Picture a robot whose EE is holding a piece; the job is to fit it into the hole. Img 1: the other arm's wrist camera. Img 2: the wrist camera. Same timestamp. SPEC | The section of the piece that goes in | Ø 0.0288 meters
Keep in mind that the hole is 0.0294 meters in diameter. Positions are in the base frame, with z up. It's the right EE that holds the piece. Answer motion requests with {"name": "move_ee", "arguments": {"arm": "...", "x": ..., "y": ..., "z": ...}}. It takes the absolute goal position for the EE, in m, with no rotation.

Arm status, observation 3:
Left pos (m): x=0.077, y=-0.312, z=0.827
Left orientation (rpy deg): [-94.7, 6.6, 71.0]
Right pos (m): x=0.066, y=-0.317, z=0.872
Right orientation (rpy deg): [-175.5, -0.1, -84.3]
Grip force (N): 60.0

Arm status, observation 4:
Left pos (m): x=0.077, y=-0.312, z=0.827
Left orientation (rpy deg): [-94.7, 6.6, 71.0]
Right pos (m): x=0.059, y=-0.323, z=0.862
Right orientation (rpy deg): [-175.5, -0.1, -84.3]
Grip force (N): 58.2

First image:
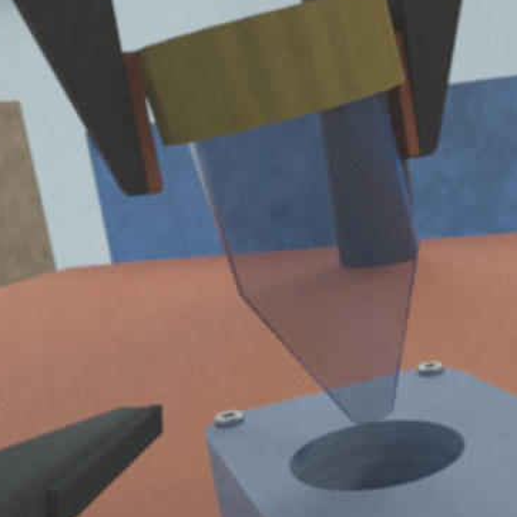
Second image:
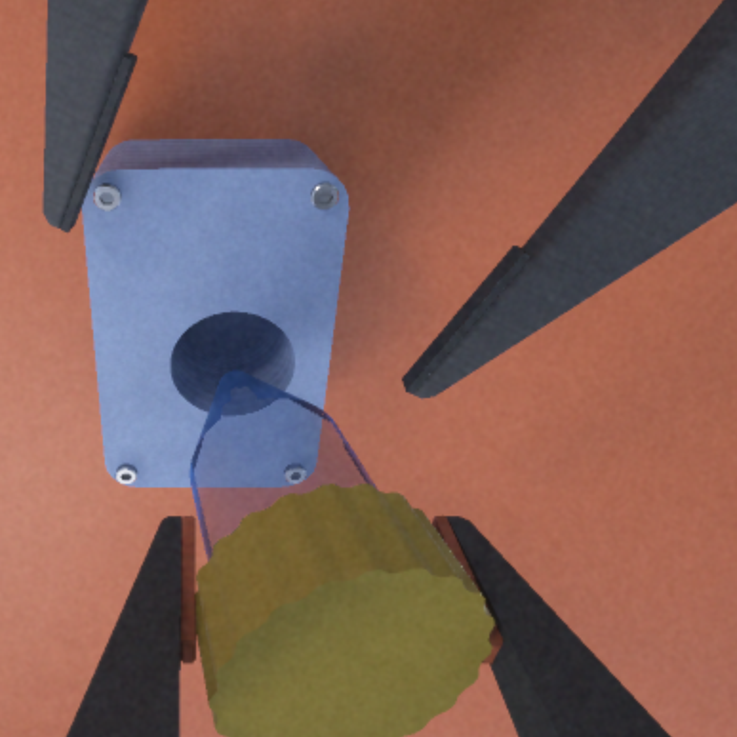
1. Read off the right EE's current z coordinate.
0.862 m

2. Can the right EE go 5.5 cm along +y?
{"name": "move_ee", "arguments": {"arm": "right", "x": 0.059, "y": -0.268, "z": 0.862}}

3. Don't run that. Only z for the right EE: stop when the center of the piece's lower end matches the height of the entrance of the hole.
{"name": "move_ee", "arguments": {"arm": "right", "x": 0.059, "y": -0.323, "z": 0.855}}
